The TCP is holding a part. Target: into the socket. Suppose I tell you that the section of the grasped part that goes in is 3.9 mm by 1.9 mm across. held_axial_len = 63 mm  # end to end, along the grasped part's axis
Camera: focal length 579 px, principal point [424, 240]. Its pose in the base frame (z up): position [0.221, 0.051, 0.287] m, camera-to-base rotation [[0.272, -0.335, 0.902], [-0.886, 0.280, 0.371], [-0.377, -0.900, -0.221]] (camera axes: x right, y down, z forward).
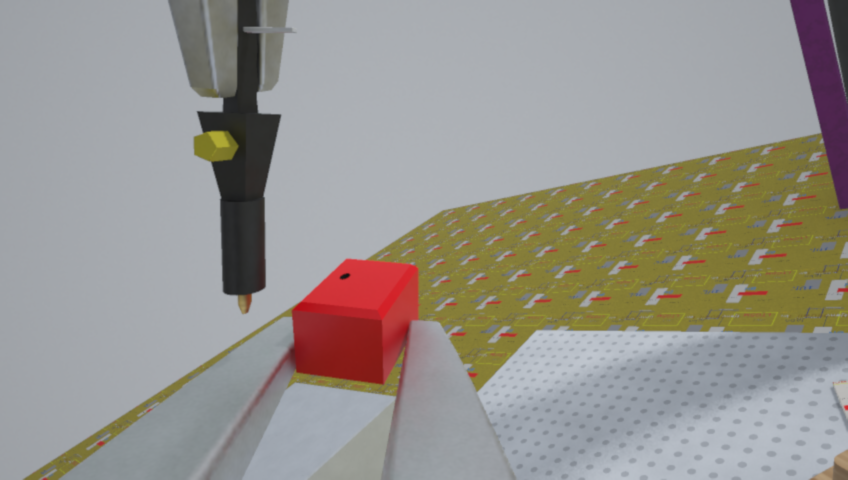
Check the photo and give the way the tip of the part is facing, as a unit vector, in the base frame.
[-0.14, 0.39, -0.91]
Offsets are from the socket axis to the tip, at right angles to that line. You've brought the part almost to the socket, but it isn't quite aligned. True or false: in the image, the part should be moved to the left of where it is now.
False
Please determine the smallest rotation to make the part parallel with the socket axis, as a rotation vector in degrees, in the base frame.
[-1, -6, -2]
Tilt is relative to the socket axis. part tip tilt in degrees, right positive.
-4
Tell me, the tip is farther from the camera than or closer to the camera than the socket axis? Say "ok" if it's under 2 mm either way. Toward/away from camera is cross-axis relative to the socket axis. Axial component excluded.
closer
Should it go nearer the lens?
No
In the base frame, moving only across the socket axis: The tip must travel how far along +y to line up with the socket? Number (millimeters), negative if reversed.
-8.7
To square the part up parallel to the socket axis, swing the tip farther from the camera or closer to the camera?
farther
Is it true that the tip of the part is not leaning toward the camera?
No
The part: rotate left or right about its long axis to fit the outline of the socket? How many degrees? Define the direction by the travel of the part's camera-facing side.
2 degrees right
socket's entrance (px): [344, 276]
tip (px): [245, 312]
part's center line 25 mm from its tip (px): [242, 182]
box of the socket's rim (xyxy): [339, 273, 350, 279]
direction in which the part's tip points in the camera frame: [-0.05, 0.98, 0.22]
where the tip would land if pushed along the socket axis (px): [245, 318]
